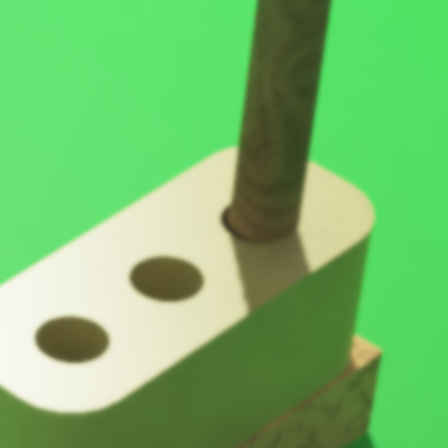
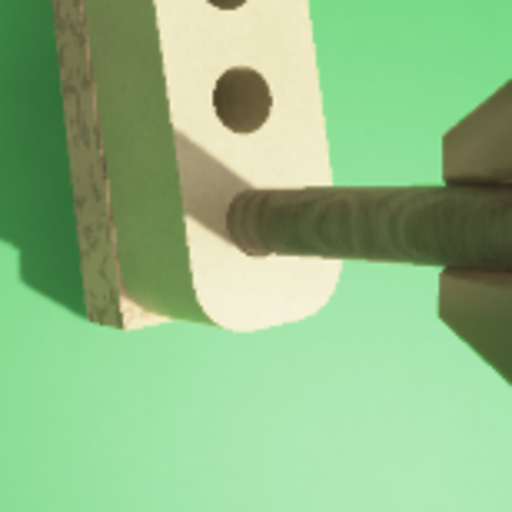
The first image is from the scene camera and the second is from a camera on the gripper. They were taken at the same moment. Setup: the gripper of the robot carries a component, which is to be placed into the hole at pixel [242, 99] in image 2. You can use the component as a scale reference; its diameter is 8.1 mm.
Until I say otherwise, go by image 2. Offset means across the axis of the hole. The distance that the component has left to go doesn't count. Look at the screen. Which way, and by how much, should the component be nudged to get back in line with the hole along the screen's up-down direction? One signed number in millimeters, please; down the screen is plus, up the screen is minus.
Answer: -15.1 mm
